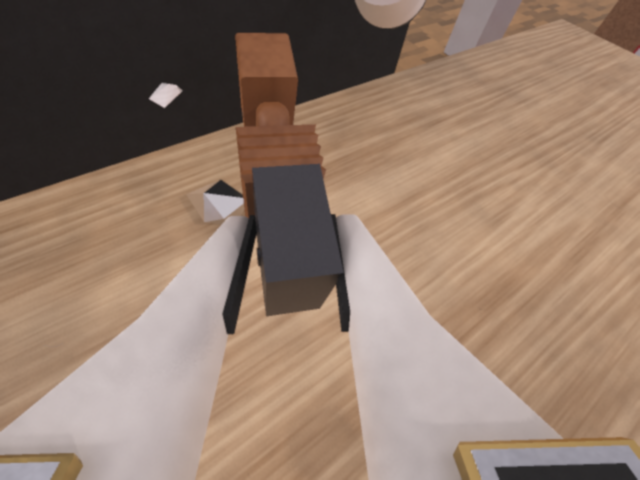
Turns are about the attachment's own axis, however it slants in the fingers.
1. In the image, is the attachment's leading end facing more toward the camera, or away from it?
Away

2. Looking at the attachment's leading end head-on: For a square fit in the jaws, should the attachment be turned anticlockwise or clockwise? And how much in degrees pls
Clockwise, 7°
